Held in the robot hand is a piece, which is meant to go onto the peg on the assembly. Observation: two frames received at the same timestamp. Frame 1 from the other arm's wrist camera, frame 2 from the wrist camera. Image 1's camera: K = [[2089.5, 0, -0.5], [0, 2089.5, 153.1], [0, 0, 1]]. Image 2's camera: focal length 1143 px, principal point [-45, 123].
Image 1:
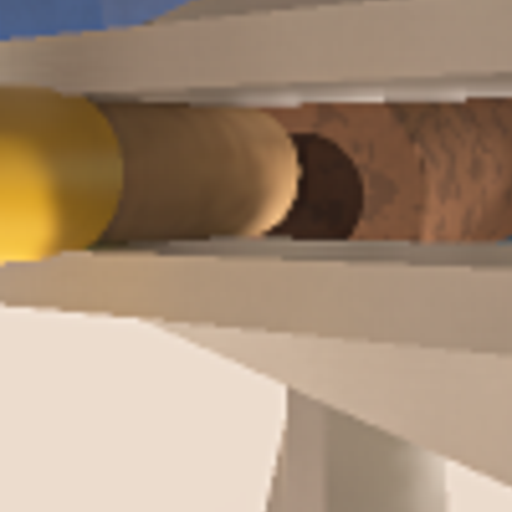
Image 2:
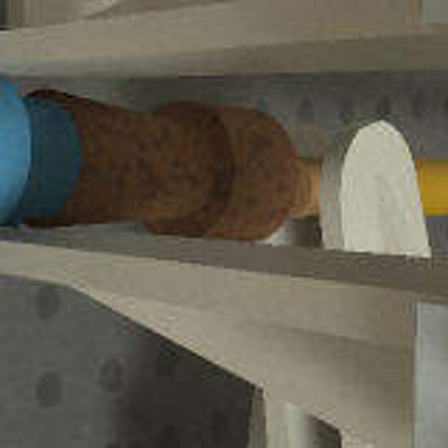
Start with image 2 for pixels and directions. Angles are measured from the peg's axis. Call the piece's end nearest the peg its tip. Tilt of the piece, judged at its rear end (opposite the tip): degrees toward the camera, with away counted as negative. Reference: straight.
-5°

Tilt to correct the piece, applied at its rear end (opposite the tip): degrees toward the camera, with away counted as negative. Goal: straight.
5°
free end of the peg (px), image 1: [238, 171]
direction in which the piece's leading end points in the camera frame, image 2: [0.80, 0.09, 0.59]
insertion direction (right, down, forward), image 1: [-0.56, -0.01, -0.83]
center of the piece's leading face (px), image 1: [304, 194]
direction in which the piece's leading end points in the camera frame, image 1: [-0.51, 0.08, -0.86]
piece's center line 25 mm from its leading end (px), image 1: [421, 163]
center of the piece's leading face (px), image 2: [243, 176]
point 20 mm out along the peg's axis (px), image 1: [363, 171]
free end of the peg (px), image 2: [285, 186]

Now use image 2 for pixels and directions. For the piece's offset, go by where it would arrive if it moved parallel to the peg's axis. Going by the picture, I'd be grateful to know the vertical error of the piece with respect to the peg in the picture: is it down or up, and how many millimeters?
Up, 1.4 mm

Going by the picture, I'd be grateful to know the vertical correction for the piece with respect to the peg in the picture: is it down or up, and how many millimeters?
Down, 1.4 mm

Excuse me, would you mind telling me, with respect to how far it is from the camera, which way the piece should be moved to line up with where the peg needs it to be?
Farther from the camera

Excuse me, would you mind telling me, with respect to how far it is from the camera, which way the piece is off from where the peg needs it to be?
Too near the camera
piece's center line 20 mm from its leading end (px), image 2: [139, 167]

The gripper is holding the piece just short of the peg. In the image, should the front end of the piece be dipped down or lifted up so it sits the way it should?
up
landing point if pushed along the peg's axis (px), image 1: [220, 197]
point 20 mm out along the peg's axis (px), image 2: [202, 187]
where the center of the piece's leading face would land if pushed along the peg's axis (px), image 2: [295, 177]
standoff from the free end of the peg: 1.29 cm
